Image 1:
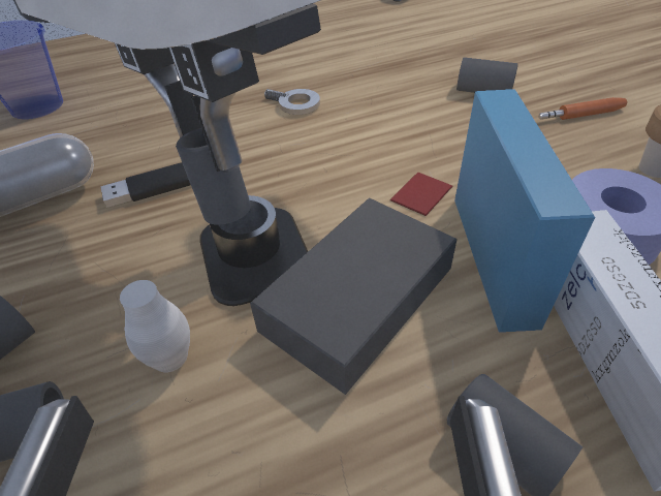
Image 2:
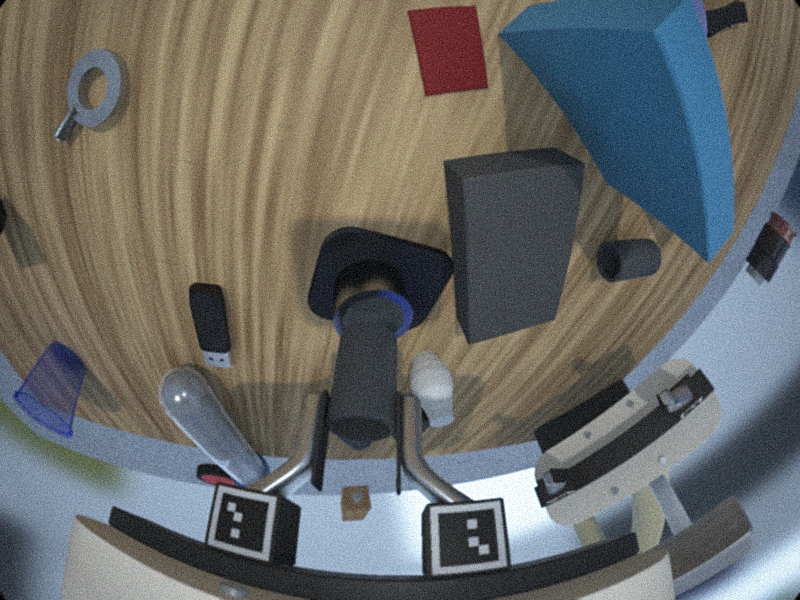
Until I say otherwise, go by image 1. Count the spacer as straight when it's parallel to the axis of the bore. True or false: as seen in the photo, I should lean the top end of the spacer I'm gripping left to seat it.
False
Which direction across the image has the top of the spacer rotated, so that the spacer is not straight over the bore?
Left
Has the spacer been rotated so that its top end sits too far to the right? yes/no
no
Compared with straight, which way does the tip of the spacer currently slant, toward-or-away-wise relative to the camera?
Toward the camera
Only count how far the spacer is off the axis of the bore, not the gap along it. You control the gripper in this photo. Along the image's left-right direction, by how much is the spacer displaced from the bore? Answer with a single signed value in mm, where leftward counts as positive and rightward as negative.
+5.2 mm
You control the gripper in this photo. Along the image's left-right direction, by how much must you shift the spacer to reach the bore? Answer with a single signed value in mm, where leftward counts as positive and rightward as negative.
-5.2 mm
